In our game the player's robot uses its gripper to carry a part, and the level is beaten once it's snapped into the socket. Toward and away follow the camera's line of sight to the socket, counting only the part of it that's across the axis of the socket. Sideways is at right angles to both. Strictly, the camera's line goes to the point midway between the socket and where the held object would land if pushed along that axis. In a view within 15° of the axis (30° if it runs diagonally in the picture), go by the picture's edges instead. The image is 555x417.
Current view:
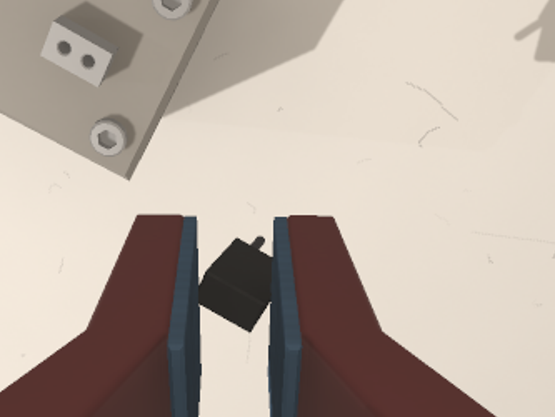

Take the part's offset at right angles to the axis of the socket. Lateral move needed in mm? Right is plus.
-34.3 mm
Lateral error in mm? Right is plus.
34.3 mm
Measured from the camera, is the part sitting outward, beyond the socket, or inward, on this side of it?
Outward
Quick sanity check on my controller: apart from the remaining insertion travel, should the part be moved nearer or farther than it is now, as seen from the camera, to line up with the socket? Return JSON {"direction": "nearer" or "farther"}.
{"direction": "nearer"}
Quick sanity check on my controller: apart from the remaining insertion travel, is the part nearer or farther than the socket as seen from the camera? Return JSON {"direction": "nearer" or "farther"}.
{"direction": "farther"}
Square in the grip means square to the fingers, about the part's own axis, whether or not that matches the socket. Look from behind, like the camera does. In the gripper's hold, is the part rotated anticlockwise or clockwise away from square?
It's rotated clockwise by 24 degrees.
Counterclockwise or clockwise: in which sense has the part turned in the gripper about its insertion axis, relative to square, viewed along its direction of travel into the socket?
Clockwise
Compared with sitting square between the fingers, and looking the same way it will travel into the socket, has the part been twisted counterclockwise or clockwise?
clockwise
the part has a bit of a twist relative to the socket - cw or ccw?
ccw
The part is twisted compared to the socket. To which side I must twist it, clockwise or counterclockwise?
Clockwise
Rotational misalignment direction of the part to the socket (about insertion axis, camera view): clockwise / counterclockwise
counterclockwise
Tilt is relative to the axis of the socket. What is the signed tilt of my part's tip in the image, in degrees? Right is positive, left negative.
15°
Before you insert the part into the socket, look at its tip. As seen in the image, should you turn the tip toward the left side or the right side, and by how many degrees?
The left side, 15 degrees
